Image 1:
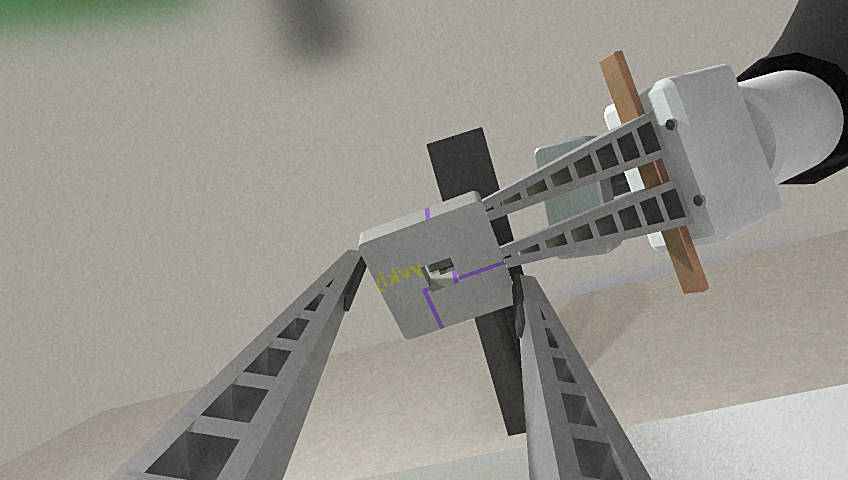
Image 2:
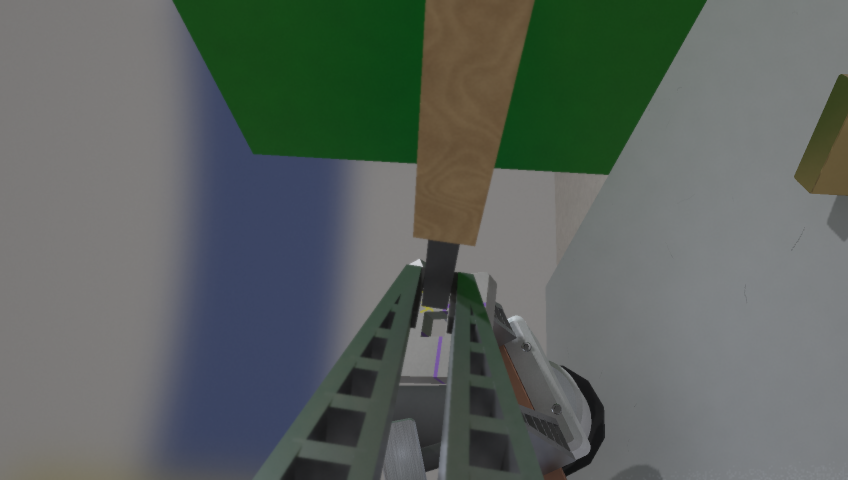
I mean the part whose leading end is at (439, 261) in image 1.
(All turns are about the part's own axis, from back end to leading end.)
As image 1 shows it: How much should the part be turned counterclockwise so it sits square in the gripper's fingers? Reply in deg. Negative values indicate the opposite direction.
-28
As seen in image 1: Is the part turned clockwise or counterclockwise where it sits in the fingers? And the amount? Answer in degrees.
counterclockwise, 28 degrees
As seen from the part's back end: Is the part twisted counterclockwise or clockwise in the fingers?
counterclockwise
